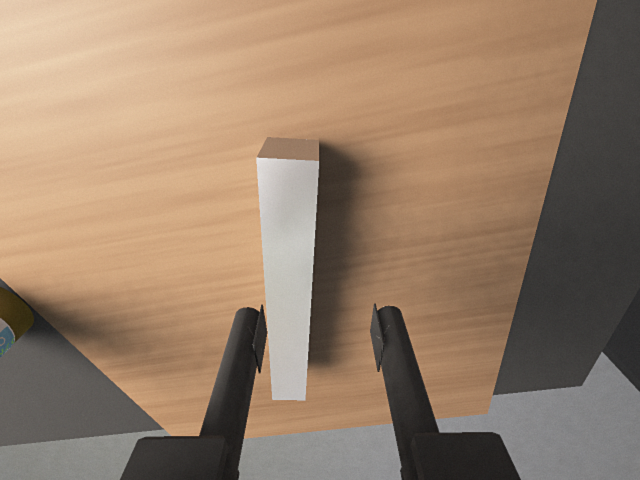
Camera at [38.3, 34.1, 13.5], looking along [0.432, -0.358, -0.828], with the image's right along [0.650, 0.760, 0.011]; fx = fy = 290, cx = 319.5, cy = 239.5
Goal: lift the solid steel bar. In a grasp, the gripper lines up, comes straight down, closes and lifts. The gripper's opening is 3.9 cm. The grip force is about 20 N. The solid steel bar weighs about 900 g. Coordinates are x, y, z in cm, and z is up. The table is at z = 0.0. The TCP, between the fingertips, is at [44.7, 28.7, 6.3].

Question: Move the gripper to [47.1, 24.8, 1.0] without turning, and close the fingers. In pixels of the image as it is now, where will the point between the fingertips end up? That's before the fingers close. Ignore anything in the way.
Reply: [294, 298]

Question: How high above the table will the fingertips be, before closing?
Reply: 1.0 cm

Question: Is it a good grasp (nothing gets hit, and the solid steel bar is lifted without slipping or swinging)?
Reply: Yes.
